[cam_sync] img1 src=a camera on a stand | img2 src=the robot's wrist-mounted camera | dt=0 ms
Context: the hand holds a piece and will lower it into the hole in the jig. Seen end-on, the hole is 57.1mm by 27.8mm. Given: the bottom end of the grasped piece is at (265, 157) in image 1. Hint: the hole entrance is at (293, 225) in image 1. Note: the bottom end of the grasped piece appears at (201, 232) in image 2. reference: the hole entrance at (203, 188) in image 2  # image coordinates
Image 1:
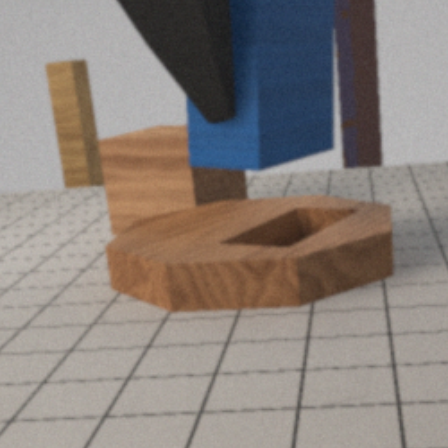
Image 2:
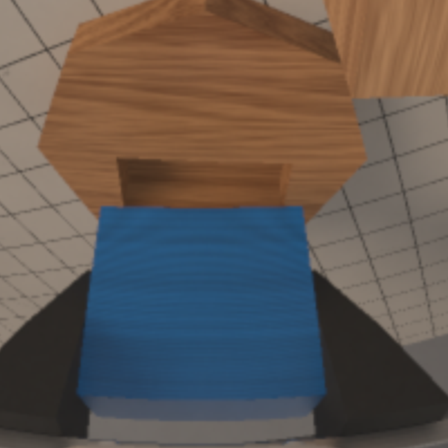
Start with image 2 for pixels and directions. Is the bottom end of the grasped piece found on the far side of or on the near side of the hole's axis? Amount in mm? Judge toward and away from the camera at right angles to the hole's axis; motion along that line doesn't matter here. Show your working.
Image 2: leading end at (201, 232), hole at (203, 188)
Image 1: leading end at (265, 157), hole at (293, 225)
Let g be the gap along the axis, d the offset away from image 2's camera, and s the offset to the right in image 2
s ≈ 0.0 mm
In image 2 it looks 13.3 mm out along the axis: 0.78 g + 0.63 d = 13.3
In image 1 it looks 25.0 mm out along the axis: 0.98 g - 0.11 d + 0.19 s = 25.0
Solving: g = 24.5 mm, d = -9.2 mm
=> Near side, 9.2 mm
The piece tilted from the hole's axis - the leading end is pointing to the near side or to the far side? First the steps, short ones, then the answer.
Leading end at (201, 232)
50 mm back along its center line: (201, 396)
If it were straight, that would be at (194, 392)
The difference has a component of 3.5 px to the far side
At about 1.12 px/mm, that's 3.5 / 1.12 = 3.1 mm
Its back end leans asin(3.1 / 50) = 4° that way, so its leading end points to the near side
=> Near side
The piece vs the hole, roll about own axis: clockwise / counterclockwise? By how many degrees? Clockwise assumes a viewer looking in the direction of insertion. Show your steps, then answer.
Across its leading end, its midline runs from (107, 230) to (295, 230)
Matched to the hole, that would run from (107, 229) to (295, 231)
So it's rolled about 1° counterclockwise
=> Counterclockwise, 1°
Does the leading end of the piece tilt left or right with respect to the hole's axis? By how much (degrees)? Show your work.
Leading end at (201, 232)
50 mm back along its center line: (201, 396)
If it were straight, that would be at (194, 392)
The difference has a component of 7.1 px right
At about 4.07 px/mm, that's 7.1 / 4.07 = 1.7 mm
Its back end leans asin(1.7 / 50) = 2° that way, so its leading end points left
=> Left, 2°
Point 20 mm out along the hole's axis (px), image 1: (289, 170)
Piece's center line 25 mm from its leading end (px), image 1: (264, 84)
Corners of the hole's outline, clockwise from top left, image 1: (217, 243), (297, 207), (361, 209), (289, 247)
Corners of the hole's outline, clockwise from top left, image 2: (116, 157), (292, 163), (282, 214), (123, 208)
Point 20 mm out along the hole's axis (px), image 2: (201, 236)
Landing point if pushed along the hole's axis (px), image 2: (204, 171)
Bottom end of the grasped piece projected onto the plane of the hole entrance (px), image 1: (271, 224)
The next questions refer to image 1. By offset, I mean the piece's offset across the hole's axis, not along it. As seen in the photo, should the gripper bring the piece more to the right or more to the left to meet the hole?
It should bring it more to the right.
